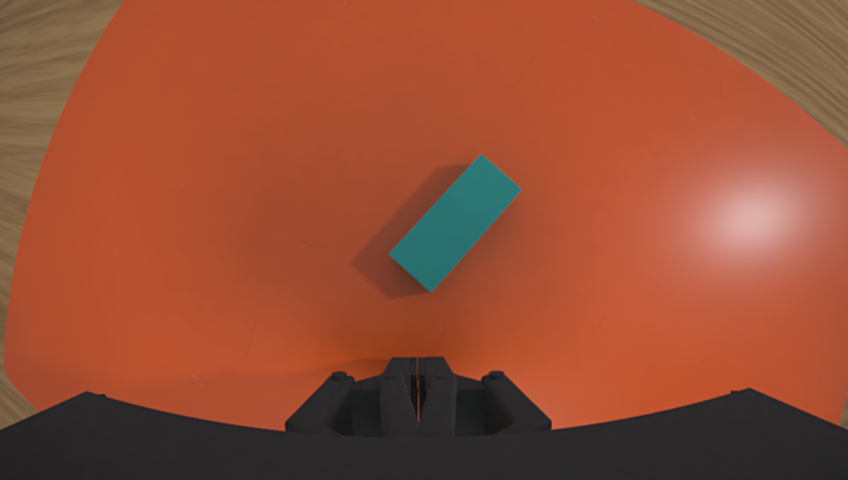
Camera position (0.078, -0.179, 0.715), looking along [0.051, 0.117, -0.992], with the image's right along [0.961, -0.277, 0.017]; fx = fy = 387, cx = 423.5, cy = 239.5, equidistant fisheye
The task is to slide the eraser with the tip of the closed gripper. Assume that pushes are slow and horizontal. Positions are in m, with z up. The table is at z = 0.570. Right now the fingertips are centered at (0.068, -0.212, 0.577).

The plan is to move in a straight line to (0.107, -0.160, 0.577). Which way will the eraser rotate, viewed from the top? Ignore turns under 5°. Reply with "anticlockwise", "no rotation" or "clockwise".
no rotation
